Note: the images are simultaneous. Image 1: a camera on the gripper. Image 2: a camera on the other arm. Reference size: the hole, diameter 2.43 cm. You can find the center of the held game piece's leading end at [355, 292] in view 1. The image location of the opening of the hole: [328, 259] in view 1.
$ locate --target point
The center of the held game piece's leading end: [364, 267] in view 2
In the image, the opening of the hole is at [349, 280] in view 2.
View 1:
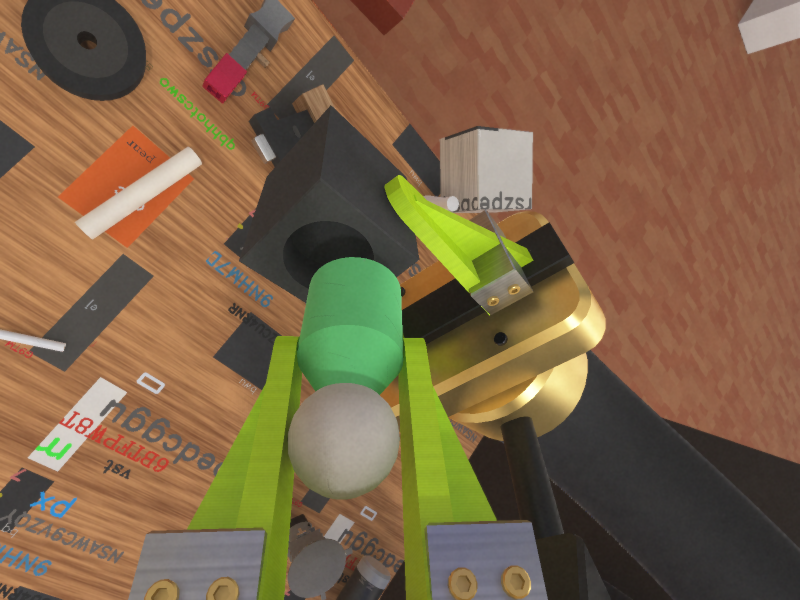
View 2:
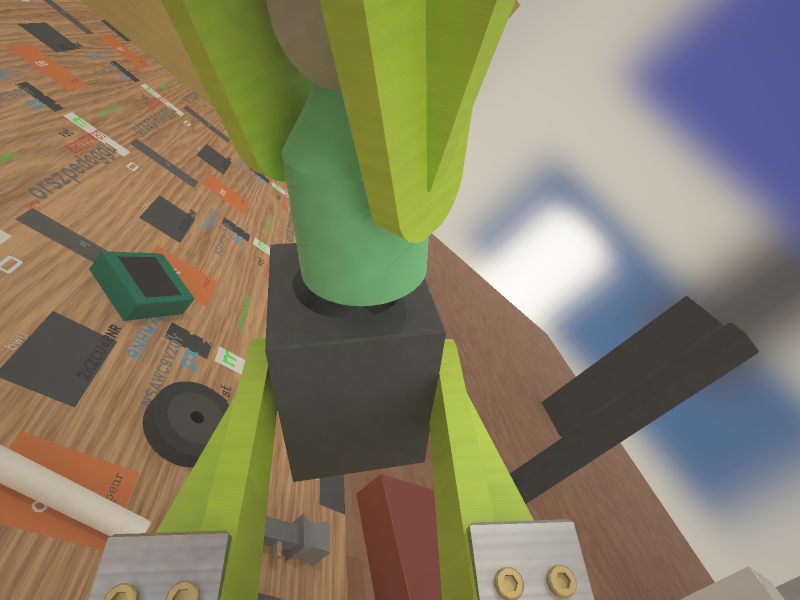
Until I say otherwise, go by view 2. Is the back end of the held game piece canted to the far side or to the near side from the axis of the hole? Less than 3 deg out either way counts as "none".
none

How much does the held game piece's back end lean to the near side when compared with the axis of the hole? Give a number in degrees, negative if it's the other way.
-1

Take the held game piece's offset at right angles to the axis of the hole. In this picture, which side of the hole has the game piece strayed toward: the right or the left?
It has strayed toward the right.

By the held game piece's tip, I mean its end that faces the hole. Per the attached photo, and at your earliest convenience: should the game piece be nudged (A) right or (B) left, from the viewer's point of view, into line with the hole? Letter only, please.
B

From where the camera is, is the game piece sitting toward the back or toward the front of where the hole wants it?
front

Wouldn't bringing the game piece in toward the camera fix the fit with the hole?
No

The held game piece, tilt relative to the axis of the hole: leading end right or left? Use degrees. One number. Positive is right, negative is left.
2
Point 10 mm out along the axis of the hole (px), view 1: [326, 283]
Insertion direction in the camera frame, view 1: [-0.06, -0.68, 0.73]
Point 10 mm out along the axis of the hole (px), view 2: [348, 241]
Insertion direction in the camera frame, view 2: [-0.05, 0.76, 0.65]
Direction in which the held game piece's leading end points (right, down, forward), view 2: [-0.01, 0.77, 0.64]
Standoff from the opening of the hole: 9.0 mm
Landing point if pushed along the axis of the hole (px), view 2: [364, 303]
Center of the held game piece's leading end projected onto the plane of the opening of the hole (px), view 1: [355, 270]
